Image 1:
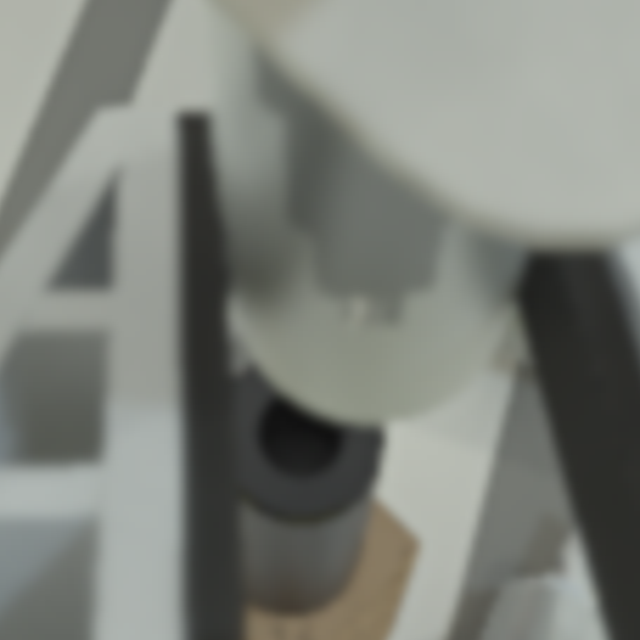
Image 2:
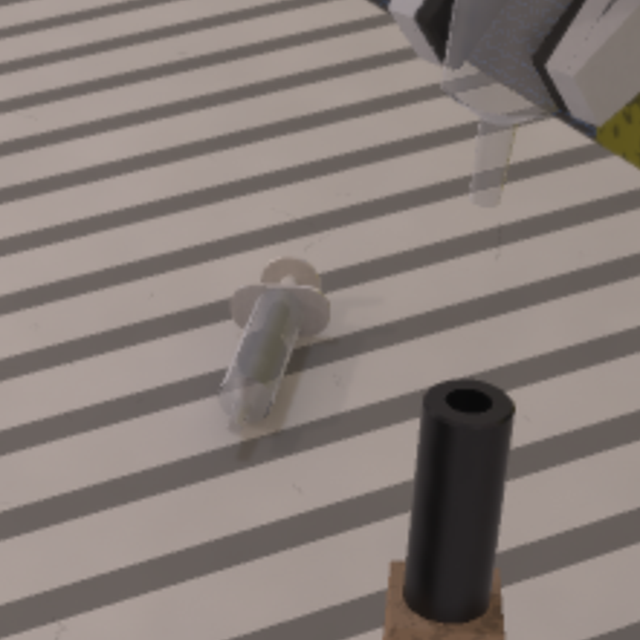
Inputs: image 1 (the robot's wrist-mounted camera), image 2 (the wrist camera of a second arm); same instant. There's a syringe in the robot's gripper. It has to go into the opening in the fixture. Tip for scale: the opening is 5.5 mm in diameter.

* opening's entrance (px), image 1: [300, 432]
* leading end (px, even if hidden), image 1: [364, 347]
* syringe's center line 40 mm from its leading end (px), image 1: [387, 75]
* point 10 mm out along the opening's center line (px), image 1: [305, 386]
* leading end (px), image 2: [484, 201]
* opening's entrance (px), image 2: [469, 401]
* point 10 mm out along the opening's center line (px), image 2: [477, 325]
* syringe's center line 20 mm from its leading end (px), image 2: [514, 30]
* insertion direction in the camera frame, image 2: [-0.02, 0.86, 0.50]
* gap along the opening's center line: 24.0 mm
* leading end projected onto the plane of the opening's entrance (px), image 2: [463, 386]
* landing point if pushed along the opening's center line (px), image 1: [343, 465]

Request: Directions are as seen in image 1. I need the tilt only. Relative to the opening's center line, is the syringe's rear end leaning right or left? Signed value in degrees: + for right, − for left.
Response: -2

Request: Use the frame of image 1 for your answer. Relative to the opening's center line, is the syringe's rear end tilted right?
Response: no

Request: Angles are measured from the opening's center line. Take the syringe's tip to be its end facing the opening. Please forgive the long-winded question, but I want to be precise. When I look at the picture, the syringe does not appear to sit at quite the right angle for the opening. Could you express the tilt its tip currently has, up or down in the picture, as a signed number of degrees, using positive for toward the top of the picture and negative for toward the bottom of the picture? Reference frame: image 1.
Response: +3°

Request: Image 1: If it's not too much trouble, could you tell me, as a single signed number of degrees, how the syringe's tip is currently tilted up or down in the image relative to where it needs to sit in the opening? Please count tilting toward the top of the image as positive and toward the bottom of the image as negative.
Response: +3°

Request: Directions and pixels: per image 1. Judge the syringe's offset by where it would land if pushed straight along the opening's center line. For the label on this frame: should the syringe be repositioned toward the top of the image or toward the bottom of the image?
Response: Top

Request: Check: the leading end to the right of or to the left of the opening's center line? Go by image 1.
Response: right
